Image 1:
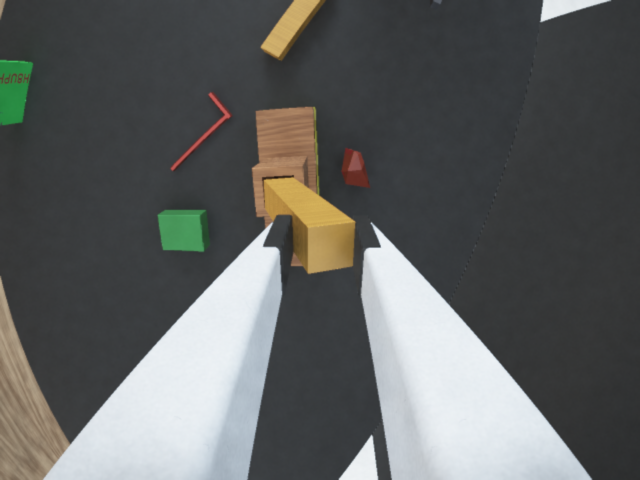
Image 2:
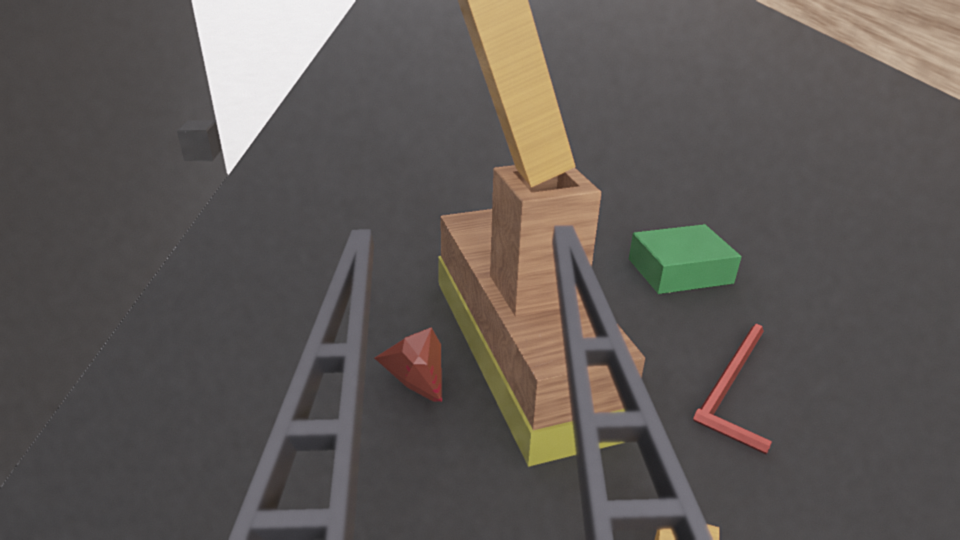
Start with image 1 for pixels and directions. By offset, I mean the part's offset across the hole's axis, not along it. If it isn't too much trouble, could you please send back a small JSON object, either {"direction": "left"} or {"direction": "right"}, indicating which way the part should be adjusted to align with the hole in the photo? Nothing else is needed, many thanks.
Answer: {"direction": "left"}
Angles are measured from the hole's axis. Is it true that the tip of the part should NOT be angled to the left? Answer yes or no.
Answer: yes
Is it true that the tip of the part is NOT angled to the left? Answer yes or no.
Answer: no
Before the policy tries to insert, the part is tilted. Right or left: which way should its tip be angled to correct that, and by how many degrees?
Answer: Right, 21 degrees
